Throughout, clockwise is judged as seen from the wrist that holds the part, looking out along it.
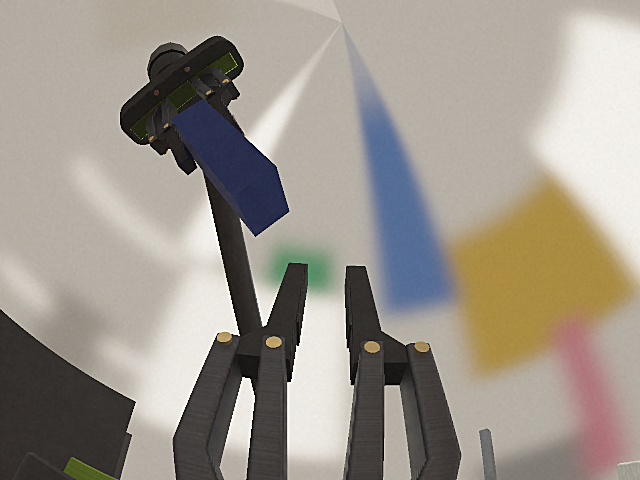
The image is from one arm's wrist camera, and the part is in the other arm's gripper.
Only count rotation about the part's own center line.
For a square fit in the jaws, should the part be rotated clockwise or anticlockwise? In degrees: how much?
Clockwise, 11.3 degrees
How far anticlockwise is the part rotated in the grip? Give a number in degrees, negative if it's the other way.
11.3
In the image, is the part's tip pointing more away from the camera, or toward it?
Toward
